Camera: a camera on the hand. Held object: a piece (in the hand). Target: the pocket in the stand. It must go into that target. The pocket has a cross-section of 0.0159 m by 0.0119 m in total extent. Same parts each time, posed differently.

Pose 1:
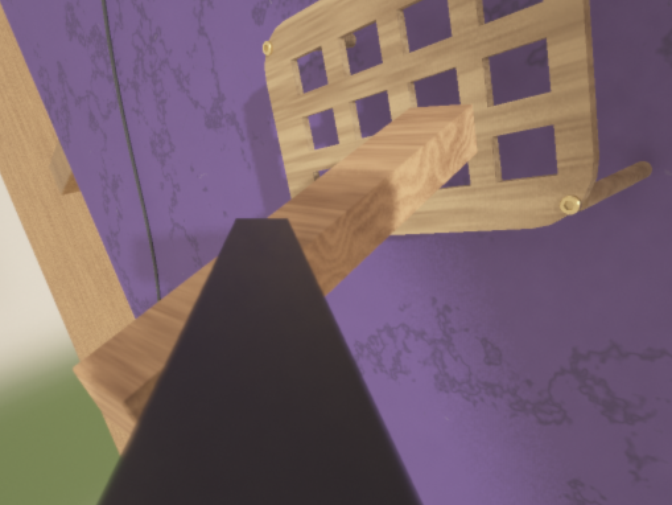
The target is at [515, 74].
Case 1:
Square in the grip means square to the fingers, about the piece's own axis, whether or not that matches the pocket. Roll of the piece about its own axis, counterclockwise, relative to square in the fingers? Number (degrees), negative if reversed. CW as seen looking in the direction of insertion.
+12
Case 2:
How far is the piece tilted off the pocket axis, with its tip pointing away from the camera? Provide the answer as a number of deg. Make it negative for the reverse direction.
+2
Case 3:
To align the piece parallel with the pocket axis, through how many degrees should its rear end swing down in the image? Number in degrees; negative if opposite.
-16
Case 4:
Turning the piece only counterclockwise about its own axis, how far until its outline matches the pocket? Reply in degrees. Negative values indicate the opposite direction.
+11
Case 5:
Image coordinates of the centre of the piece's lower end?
[443, 128]
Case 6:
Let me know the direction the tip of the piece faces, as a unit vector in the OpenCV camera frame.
[0.66, -0.59, 0.46]

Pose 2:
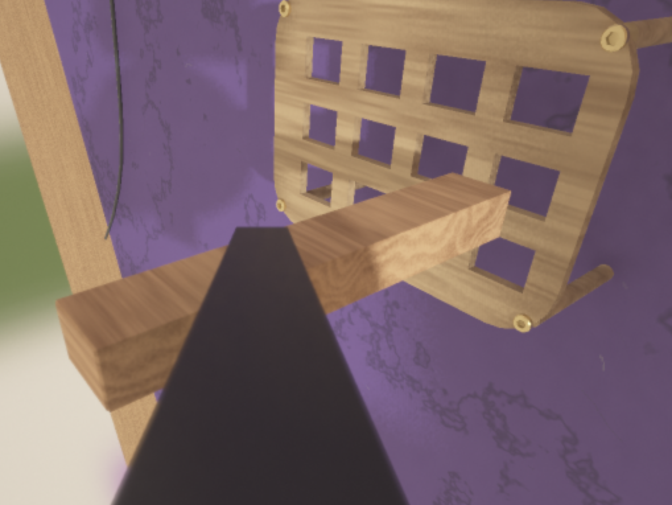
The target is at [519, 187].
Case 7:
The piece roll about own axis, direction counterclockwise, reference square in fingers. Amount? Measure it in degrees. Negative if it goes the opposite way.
0
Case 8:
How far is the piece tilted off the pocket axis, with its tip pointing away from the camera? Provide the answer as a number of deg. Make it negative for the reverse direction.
0
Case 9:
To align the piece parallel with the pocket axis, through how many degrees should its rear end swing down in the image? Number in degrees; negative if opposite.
0
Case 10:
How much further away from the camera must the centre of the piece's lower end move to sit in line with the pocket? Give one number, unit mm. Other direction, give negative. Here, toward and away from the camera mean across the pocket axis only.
0.0
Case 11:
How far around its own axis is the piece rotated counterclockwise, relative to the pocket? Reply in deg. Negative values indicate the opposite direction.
0
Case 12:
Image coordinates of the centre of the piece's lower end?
[476, 203]
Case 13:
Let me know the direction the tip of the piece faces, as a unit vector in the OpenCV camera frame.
[0.80, -0.33, 0.50]

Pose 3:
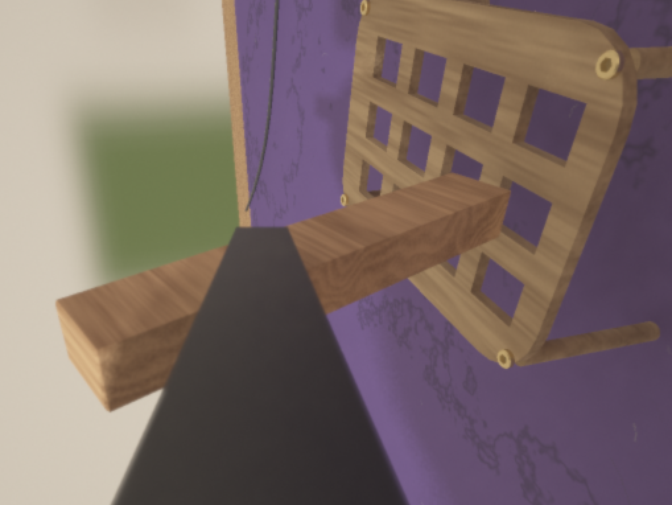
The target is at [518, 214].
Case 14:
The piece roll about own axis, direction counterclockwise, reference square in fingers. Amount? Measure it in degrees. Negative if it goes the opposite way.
0
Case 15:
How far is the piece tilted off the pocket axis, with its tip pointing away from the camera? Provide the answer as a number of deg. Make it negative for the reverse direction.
+19
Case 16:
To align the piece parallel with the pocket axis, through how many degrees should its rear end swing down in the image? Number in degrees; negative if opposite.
-9
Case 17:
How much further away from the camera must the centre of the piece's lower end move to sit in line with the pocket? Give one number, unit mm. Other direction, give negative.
-1.6
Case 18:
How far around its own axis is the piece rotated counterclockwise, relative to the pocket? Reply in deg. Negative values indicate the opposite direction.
+2
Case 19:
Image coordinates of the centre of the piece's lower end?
[476, 203]
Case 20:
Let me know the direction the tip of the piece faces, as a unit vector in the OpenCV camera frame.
[0.80, -0.33, 0.50]

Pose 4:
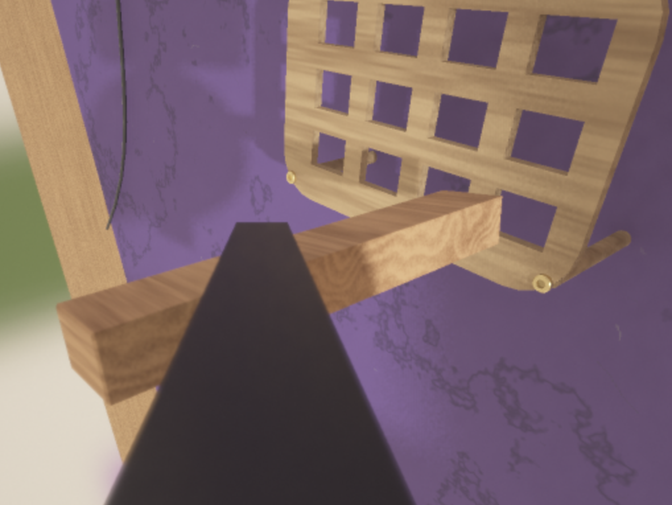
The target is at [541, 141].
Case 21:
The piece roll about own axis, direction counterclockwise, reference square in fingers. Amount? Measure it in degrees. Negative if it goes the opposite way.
+11
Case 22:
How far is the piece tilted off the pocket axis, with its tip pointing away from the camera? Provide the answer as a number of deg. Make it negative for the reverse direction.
+1
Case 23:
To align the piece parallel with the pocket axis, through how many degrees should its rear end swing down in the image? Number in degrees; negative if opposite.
+1
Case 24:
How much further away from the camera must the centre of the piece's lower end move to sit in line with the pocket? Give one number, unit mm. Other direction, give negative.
-7.1
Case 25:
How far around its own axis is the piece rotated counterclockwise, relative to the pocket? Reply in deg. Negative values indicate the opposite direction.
+11
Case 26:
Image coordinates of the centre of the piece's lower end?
[470, 215]
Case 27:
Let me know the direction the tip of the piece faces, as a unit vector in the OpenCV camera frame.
[0.79, -0.30, 0.53]

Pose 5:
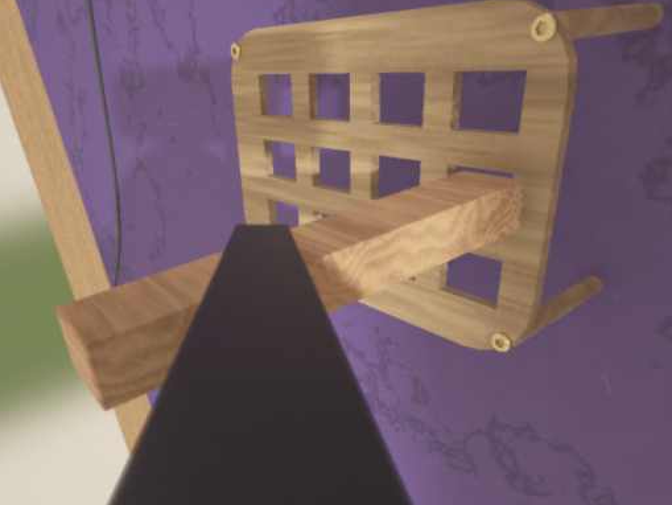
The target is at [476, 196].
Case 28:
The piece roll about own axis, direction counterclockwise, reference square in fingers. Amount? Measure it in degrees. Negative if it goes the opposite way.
+8
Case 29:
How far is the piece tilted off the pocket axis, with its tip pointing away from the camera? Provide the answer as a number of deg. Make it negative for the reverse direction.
-4
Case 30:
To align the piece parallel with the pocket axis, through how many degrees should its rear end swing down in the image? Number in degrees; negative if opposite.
0
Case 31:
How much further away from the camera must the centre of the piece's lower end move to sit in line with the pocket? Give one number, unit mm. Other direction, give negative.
+4.4
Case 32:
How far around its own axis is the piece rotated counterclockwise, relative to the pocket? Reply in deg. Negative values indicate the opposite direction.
0
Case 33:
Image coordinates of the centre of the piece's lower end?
[491, 199]
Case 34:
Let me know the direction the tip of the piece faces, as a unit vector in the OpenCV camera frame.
[0.83, -0.34, 0.44]

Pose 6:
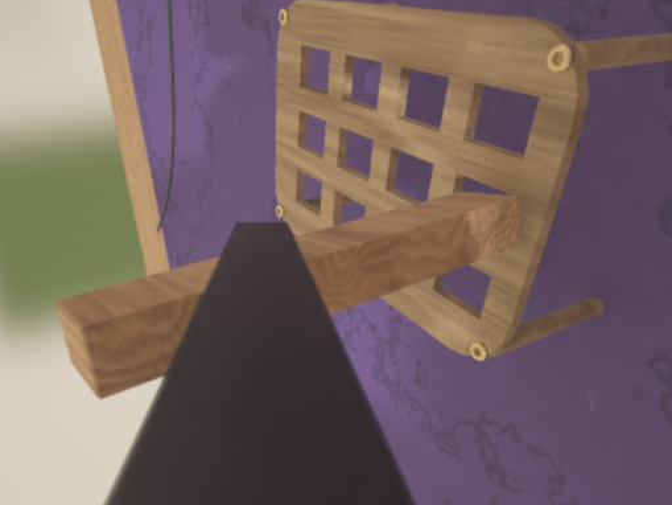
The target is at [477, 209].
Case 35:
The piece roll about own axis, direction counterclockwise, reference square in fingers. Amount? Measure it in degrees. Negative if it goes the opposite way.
+13
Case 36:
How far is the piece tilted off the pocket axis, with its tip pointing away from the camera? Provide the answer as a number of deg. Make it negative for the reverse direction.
+5
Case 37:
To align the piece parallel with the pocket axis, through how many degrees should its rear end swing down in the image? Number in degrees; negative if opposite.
-2
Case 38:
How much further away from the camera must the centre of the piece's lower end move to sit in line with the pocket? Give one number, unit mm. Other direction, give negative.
+4.7
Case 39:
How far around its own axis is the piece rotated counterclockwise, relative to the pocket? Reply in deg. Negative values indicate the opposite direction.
+14
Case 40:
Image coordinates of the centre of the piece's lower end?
[490, 217]
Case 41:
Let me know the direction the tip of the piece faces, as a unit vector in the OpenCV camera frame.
[0.84, -0.28, 0.47]

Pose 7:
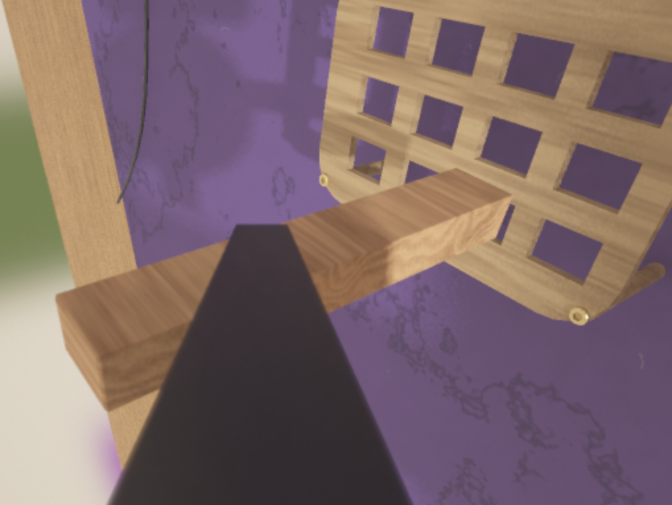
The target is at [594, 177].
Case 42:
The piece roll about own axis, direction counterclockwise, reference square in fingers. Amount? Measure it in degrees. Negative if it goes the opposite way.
-8
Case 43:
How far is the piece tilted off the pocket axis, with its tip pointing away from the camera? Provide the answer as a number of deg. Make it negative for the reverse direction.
0
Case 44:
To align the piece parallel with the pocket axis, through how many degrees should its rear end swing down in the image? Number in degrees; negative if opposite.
-2
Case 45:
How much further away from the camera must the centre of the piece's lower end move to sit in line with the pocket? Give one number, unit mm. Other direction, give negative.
-9.9
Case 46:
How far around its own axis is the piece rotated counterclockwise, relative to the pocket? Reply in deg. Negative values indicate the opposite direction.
-3
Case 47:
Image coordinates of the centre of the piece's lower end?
[476, 202]
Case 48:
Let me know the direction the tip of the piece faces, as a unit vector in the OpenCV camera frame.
[0.80, -0.33, 0.50]

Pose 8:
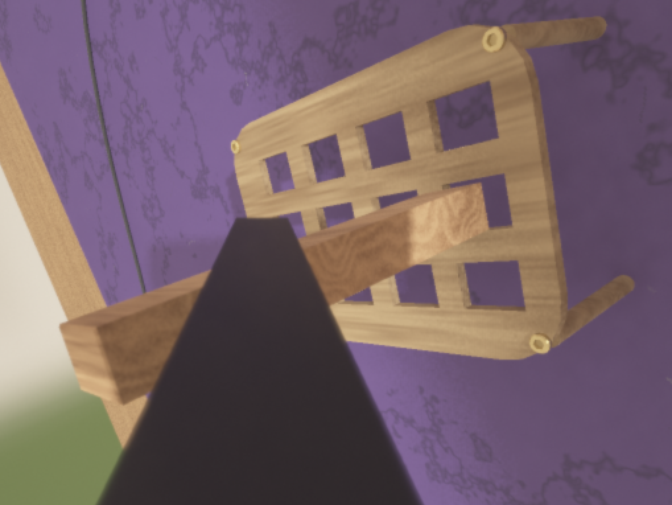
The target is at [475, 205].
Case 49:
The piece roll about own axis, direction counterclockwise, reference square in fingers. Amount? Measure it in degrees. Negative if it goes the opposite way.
+25
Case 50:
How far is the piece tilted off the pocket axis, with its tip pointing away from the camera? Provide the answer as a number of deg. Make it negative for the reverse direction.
+3
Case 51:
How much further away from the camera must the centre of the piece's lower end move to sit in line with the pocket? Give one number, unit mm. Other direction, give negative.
-1.8
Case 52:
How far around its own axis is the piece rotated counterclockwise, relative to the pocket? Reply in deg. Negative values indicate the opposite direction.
0
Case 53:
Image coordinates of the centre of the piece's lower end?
[456, 210]
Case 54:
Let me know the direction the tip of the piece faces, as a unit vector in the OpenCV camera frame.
[0.75, -0.33, 0.57]
